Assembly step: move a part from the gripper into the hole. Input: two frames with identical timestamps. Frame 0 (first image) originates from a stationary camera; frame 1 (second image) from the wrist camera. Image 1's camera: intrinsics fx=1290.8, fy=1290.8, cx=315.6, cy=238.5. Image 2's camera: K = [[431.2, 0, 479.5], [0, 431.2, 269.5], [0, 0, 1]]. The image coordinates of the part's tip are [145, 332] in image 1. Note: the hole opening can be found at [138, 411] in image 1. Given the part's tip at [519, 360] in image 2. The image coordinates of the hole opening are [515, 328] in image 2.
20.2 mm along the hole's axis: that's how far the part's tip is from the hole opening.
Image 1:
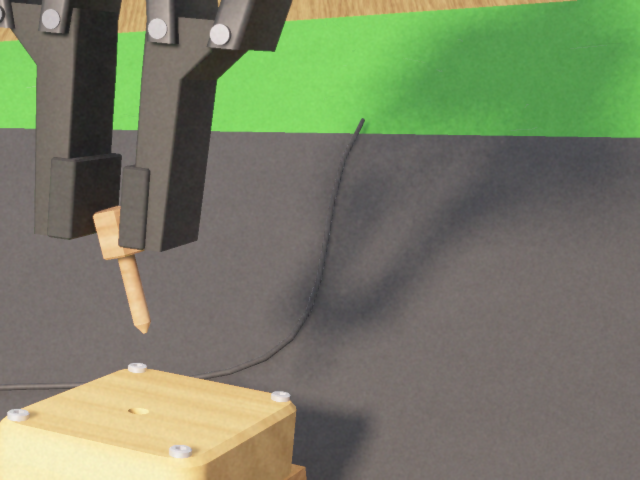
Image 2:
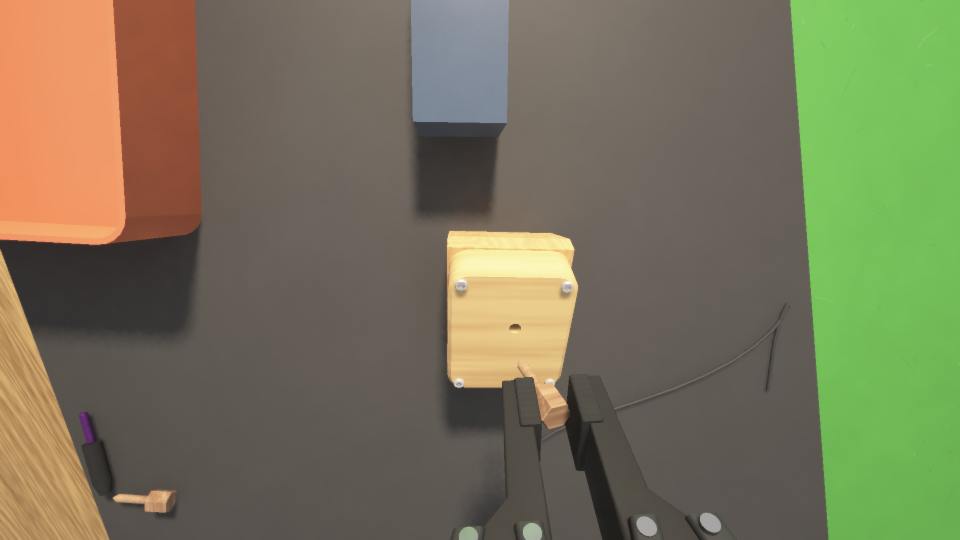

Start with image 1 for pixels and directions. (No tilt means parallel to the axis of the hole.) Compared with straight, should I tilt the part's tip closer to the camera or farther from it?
Farther from the camera.
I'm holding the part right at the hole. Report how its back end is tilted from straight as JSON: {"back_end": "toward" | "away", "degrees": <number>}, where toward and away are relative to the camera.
{"back_end": "away", "degrees": 3}
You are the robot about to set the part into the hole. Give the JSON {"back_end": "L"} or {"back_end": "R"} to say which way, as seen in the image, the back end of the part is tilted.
{"back_end": "L"}
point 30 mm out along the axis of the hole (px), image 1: [146, 293]
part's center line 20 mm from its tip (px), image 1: [125, 254]
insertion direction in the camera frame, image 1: [-0.09, 0.98, 0.15]
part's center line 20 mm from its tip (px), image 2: [541, 394]
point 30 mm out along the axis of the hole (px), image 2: [523, 379]
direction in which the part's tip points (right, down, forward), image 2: [-0.33, -0.43, 0.84]
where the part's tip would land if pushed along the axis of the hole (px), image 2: [514, 328]
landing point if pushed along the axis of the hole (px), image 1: [139, 411]
